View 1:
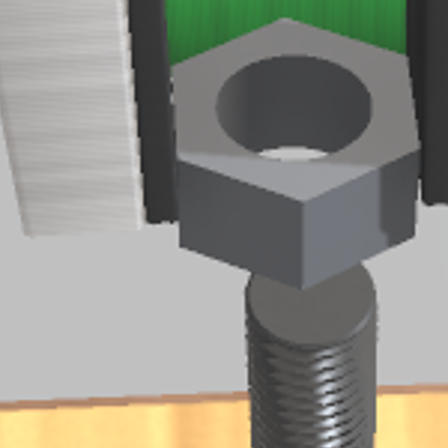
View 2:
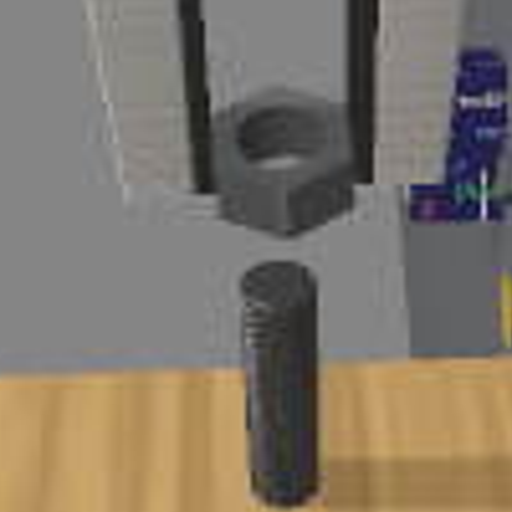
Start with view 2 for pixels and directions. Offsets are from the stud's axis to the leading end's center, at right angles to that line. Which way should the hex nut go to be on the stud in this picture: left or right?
left
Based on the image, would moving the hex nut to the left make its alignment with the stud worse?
No
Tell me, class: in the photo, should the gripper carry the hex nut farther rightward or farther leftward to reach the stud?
It should carry it farther leftward.
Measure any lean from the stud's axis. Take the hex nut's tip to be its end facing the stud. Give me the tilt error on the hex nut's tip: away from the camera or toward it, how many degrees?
Away from the camera, 9°
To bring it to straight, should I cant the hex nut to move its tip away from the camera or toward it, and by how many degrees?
Tip toward the camera, 9°
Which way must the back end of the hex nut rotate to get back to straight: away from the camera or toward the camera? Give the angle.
Away from the camera, 9°
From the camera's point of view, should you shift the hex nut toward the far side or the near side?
The near side
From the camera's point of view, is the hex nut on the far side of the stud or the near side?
The far side
